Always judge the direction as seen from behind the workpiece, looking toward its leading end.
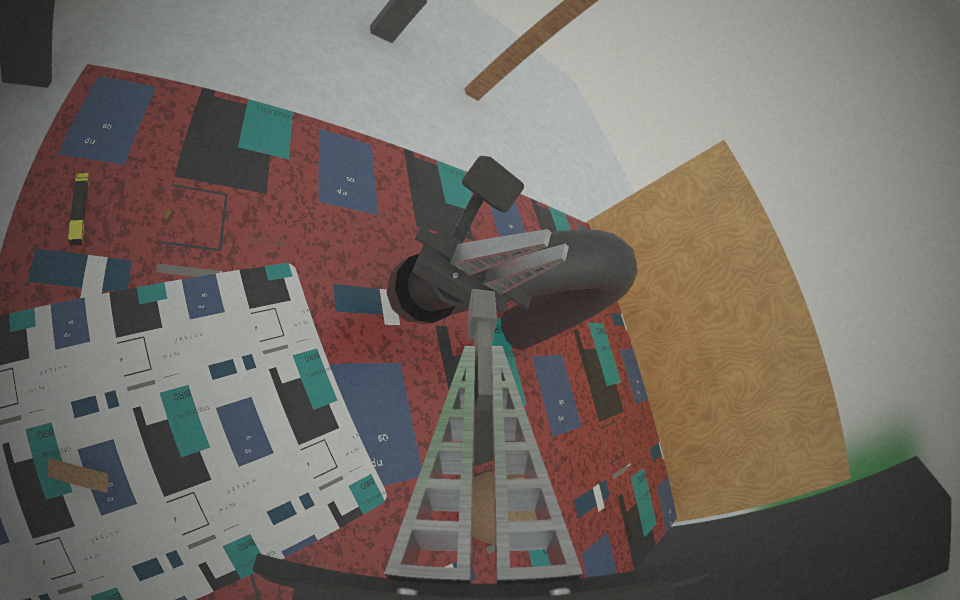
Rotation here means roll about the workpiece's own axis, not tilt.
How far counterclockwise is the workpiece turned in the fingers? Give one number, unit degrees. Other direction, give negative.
-9.1
